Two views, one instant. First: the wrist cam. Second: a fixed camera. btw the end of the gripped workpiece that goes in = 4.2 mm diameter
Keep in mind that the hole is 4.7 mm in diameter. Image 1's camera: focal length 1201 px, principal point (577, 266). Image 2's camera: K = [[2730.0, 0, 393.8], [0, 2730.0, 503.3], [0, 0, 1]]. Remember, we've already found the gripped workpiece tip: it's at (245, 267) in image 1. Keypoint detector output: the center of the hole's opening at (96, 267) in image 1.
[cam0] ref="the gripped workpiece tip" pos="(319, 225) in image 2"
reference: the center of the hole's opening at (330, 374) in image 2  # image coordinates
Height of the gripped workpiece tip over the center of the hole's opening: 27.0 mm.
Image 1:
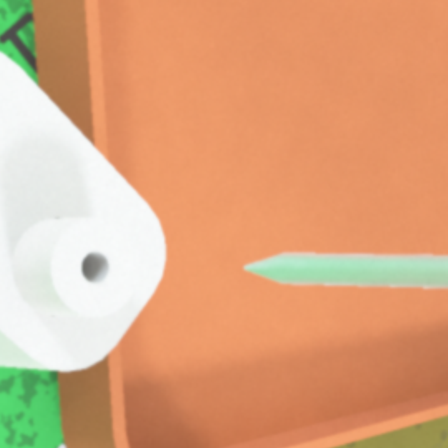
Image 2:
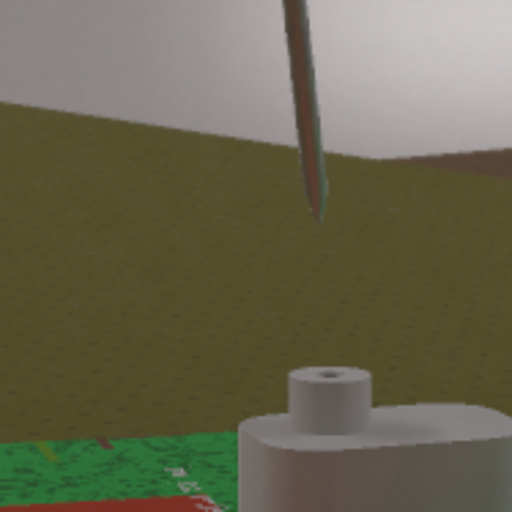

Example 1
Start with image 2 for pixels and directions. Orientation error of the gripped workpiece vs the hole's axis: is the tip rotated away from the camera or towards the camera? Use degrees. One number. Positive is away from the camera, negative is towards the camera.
10
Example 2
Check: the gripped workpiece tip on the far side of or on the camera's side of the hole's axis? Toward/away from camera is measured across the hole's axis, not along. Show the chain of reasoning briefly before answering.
Image 2: tip at (319, 225), hole at (330, 374)
Image 1: tip at (245, 267), hole at (96, 267)
Let g be the gap along the axis, d the offset away from image 2's camera, and s the offset to the right in image 2
s ≈ -2.0 mm
In image 2 it looks 25.8 mm out along the axis: 0.98 g + 0.2 d = 25.8
In image 1 it looks 18.9 mm out along the axis: 0.58 g - 0.72 d - 0.39 s = 18.9
Solving: g = 27.0 mm, d = -3.4 mm
Answer: camera's side
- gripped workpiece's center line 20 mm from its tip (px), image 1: (372, 270)
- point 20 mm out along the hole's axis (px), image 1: (187, 267)
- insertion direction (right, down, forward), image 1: [-0.84, 0.00, 0.54]
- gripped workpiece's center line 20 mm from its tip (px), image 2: (306, 113)
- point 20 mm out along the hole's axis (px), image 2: (330, 262)
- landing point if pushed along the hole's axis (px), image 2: (318, 378)
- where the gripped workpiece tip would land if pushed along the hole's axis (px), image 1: (120, 267)
